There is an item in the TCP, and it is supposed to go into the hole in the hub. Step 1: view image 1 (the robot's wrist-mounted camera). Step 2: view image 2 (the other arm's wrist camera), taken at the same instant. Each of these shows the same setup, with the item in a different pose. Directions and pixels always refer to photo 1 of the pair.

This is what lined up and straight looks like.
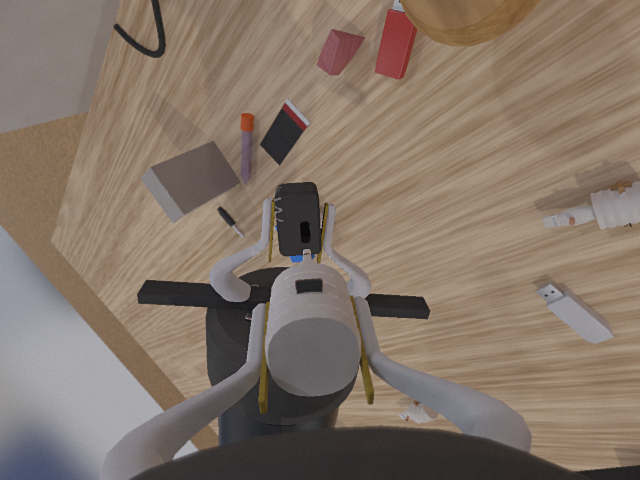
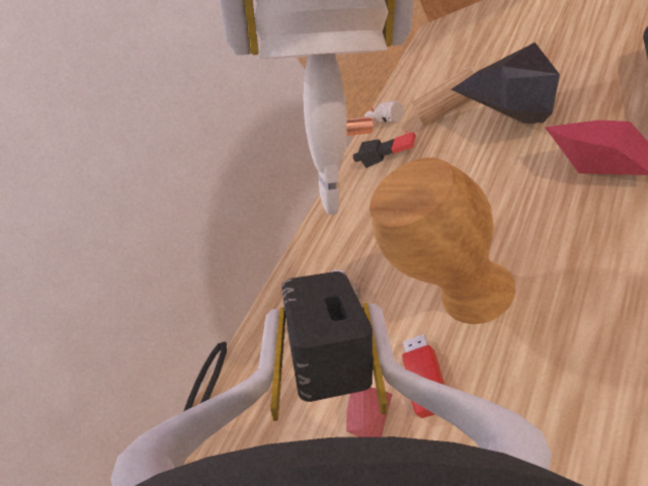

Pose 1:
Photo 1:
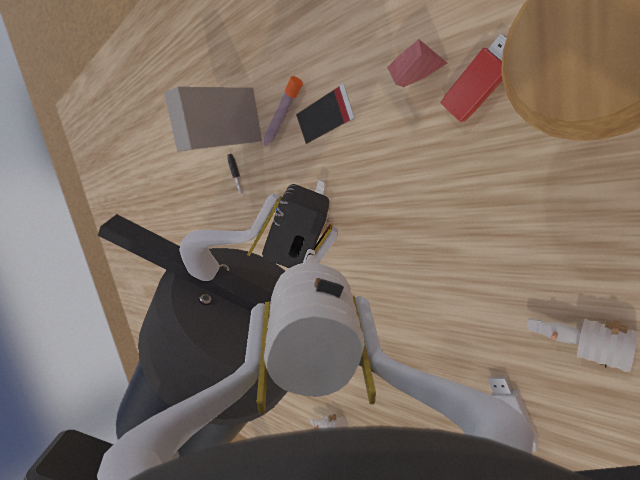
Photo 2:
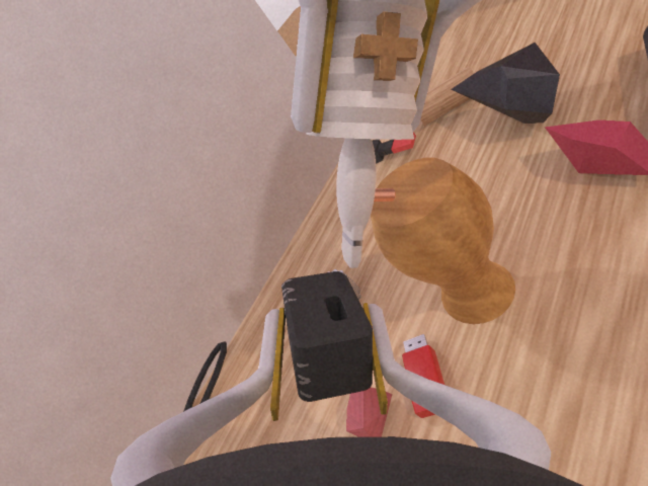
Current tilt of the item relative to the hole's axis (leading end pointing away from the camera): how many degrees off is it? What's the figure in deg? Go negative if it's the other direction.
6
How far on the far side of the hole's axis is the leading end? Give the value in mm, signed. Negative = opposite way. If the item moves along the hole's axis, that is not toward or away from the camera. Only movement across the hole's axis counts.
-2.2
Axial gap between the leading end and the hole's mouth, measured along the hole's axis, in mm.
9.1 mm

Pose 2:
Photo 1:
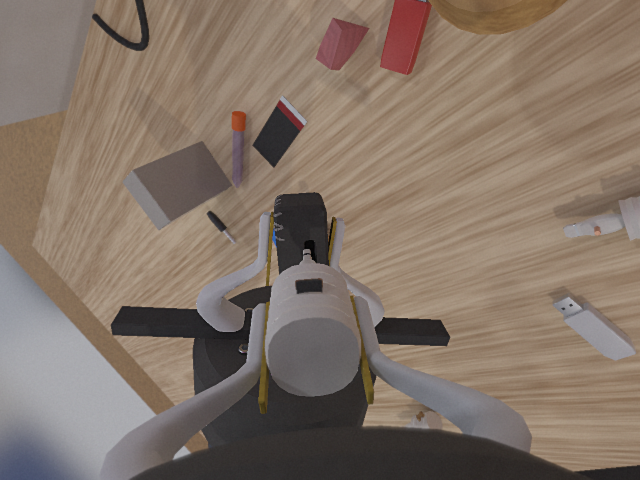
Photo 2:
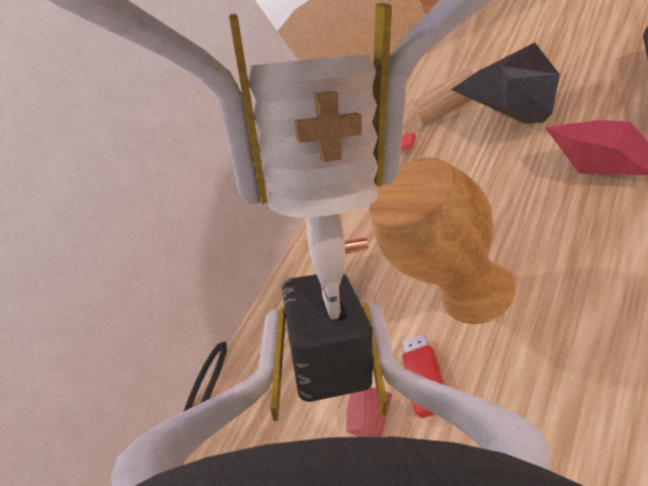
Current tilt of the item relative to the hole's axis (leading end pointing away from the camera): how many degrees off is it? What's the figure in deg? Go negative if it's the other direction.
0
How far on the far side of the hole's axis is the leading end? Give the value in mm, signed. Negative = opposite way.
1.4
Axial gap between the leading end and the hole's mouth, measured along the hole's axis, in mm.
0.2 mm

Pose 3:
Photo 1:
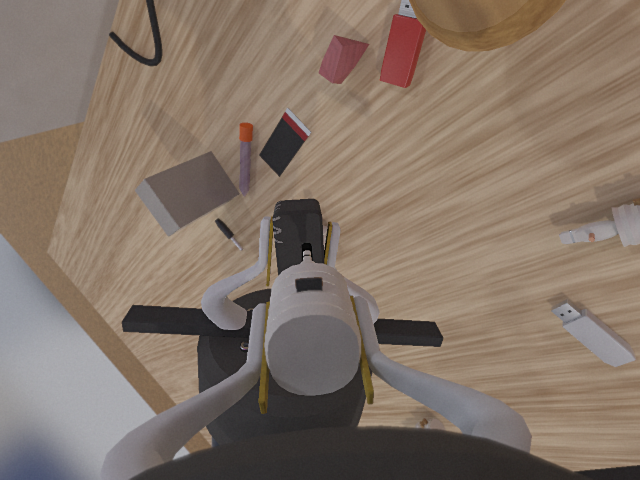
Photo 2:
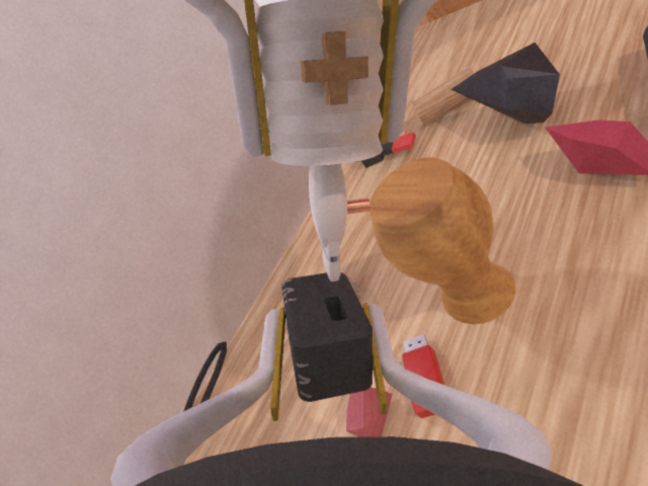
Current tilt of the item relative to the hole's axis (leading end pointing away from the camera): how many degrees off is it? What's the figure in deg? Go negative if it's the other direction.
0
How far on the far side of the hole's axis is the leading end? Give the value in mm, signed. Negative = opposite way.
-1.7
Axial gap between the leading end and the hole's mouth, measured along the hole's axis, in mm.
7.5 mm
